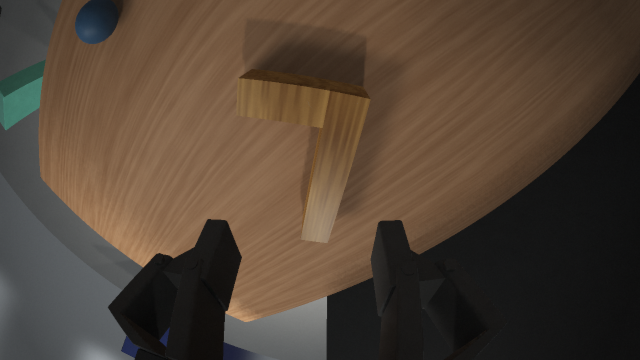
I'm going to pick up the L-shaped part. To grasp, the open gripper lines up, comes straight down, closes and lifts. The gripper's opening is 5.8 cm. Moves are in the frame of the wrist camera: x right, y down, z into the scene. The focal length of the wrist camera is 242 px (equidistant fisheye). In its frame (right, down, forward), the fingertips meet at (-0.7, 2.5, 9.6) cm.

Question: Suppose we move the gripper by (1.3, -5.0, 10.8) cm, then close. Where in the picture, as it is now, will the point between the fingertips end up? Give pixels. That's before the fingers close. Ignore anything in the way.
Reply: (327, 151)

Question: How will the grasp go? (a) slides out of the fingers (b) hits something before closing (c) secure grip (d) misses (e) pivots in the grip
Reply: c

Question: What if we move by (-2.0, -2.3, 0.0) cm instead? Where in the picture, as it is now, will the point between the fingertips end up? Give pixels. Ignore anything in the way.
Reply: (252, 186)

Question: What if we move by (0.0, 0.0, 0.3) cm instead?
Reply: (303, 241)

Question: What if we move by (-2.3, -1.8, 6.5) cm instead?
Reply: (275, 191)

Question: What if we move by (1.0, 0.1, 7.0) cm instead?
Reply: (323, 218)

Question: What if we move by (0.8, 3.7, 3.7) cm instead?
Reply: (322, 287)

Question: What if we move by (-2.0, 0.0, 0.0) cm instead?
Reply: (253, 241)

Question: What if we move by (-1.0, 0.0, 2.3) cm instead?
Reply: (285, 230)

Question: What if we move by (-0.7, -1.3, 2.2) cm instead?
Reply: (291, 206)
